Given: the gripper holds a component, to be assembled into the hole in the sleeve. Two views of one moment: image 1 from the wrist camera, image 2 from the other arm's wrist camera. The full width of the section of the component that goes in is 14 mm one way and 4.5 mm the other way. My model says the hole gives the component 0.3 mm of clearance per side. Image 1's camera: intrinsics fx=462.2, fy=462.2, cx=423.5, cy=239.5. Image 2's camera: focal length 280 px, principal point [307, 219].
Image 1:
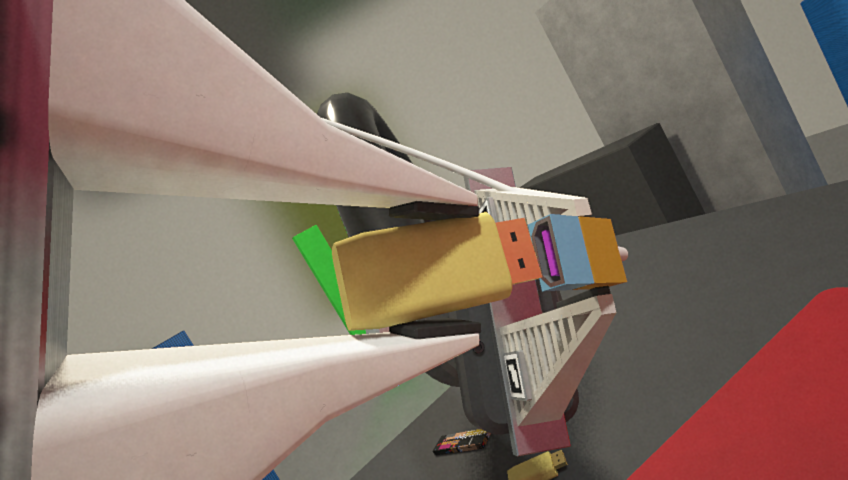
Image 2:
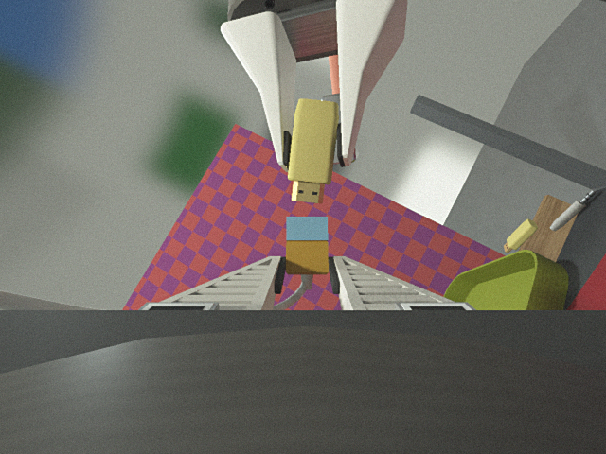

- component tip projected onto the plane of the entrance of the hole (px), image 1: [553, 249]
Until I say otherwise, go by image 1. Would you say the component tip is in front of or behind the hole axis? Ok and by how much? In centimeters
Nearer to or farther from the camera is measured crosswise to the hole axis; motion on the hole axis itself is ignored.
in front, 0.24 cm
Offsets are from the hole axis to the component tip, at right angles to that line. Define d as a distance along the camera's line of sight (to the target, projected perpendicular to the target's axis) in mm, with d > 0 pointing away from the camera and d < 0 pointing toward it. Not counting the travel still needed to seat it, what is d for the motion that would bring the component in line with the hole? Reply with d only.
2.4
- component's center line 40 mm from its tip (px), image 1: [358, 283]
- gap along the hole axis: 0.82 cm
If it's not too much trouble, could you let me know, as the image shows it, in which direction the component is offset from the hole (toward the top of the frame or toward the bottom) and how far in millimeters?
Toward the top of the frame, 0.8 mm
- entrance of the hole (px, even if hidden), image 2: [307, 218]
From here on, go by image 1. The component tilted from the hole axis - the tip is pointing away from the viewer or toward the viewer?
toward
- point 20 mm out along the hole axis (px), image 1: [482, 251]
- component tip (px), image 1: [529, 249]
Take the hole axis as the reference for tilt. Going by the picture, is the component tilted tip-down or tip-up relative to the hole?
tip-up
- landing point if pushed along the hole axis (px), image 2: [307, 219]
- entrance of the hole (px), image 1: [546, 252]
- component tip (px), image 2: [307, 202]
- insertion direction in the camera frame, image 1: [0.84, 0.03, 0.54]
